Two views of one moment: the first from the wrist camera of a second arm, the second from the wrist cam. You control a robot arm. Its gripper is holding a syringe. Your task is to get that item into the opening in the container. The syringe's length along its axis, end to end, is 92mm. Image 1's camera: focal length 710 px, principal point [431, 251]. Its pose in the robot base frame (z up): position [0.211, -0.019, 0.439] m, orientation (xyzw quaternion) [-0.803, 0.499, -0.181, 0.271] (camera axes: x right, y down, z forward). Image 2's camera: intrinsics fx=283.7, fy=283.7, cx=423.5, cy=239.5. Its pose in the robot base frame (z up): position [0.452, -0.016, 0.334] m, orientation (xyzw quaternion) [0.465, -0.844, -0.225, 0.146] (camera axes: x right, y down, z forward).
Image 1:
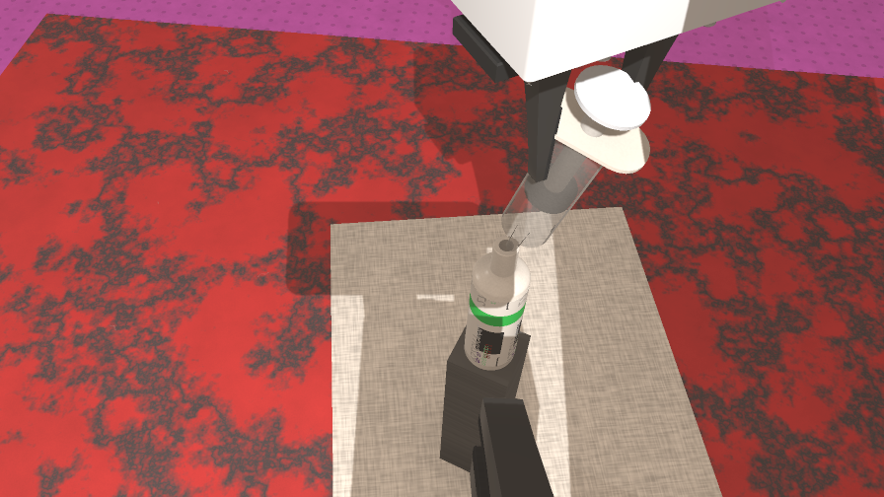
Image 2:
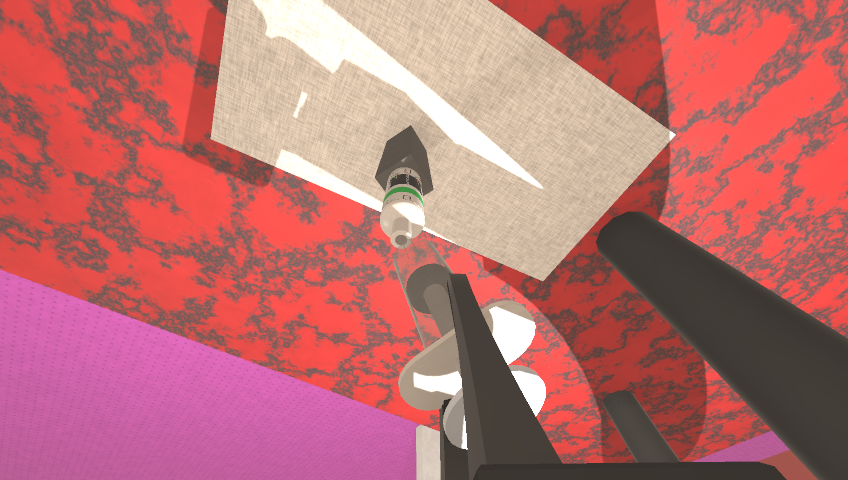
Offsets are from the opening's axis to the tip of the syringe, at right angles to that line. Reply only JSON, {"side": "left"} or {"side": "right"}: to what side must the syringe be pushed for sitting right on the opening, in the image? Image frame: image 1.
{"side": "left"}

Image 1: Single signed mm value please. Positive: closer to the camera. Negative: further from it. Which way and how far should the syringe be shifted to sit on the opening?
-2.3

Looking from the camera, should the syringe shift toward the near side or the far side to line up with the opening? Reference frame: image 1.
Far side

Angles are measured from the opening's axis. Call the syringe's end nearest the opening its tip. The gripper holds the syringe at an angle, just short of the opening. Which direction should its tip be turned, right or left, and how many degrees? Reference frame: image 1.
Right, 14 degrees

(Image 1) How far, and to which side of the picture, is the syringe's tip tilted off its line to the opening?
14° to the left

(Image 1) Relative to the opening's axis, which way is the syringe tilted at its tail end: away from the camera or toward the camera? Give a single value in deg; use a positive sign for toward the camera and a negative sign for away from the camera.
+5

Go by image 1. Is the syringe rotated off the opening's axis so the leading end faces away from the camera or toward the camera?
Away
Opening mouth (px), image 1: [506, 245]
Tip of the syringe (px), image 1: [511, 246]
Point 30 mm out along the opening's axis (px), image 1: [514, 196]
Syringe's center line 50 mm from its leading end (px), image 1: [559, 175]
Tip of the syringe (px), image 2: [407, 242]
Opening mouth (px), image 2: [401, 240]
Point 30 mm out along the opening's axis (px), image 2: [399, 276]
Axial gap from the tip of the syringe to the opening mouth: 0.28 cm
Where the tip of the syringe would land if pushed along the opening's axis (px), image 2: [407, 240]
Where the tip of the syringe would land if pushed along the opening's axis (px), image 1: [510, 250]

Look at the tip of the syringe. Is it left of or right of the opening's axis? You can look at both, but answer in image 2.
Right

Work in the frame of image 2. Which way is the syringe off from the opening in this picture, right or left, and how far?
Right, 3.1 mm
